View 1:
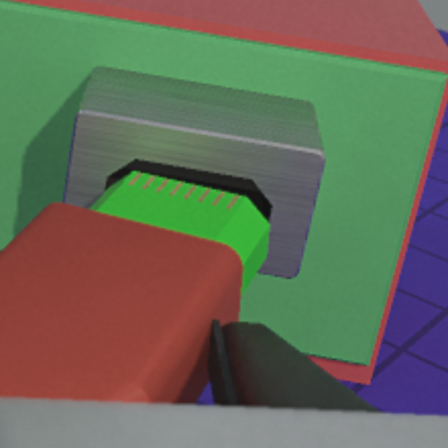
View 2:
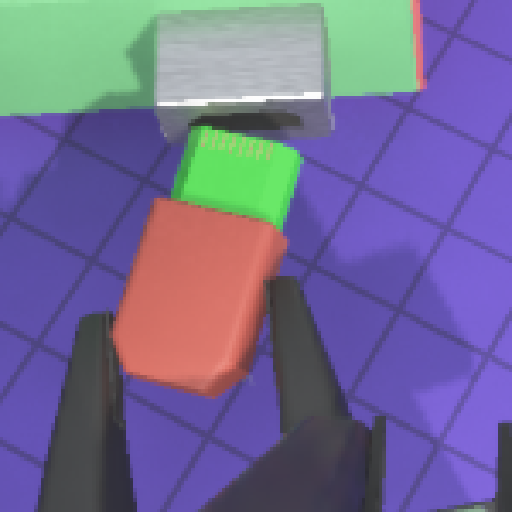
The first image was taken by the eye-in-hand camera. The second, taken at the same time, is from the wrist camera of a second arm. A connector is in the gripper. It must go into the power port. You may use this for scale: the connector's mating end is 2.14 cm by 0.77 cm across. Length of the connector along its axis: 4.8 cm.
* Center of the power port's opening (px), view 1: (188, 196)
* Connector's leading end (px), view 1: (188, 209)
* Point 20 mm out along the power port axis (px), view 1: (183, 266)
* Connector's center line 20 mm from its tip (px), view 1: (124, 289)
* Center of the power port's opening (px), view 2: (244, 121)
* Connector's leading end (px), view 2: (245, 140)
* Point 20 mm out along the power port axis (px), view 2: (245, 218)
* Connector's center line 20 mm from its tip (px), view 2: (214, 239)
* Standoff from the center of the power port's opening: 4 mm
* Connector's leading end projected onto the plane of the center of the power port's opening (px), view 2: (245, 121)
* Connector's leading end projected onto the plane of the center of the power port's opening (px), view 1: (189, 197)

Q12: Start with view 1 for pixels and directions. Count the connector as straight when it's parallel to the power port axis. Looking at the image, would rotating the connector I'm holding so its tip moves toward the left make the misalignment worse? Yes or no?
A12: No

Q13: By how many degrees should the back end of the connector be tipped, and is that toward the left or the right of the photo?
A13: 19°, toward the right.

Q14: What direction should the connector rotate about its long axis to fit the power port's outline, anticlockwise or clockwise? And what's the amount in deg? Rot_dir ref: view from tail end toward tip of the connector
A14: 6° clockwise

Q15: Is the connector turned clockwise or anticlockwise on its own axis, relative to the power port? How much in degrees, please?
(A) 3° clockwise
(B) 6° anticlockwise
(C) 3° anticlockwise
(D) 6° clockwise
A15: B

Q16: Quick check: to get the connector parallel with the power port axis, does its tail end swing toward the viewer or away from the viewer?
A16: Toward

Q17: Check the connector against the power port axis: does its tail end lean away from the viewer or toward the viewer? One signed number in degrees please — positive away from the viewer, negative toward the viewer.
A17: 6
